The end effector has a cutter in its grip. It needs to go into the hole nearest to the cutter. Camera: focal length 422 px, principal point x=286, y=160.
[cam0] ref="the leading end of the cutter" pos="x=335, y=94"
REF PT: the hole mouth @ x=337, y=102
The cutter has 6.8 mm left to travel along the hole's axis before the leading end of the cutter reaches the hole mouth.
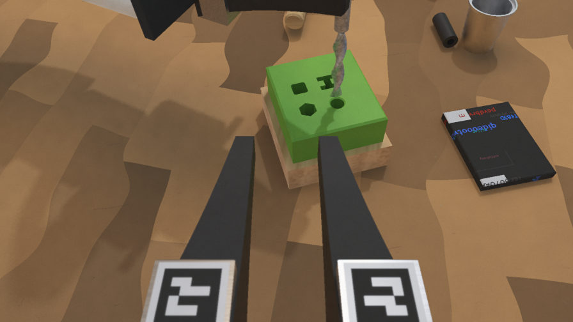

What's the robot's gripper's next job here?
Shift the cutter 1.1 mm right and 0.8 mm to the far side. Then slide it straight in.
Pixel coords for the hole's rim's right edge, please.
x=344, y=103
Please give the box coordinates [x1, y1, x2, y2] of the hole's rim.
[330, 97, 344, 107]
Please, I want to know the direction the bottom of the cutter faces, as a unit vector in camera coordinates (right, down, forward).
[0.04, 0.58, 0.82]
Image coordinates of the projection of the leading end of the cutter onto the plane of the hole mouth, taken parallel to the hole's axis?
x=335, y=103
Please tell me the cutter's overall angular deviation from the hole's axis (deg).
0°
